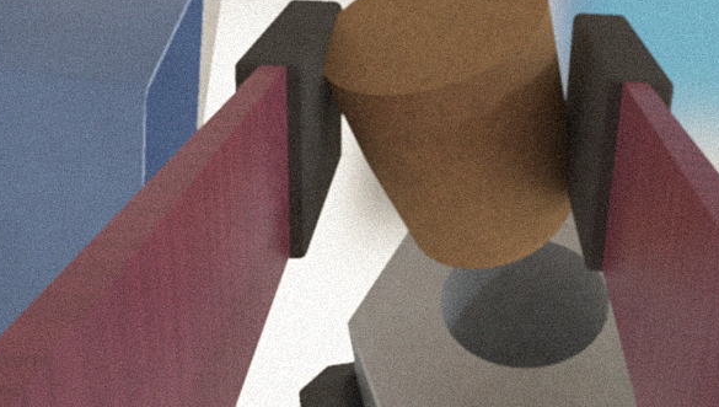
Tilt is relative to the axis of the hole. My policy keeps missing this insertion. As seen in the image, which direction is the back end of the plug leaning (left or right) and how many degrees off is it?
Left, 12 degrees

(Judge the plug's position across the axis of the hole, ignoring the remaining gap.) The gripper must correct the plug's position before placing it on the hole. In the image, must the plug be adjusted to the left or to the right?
To the right

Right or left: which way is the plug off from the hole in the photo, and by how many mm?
Left, 5.3 mm

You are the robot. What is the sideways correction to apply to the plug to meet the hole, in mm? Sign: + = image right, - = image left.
+5.3 mm

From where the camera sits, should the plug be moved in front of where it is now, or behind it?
behind
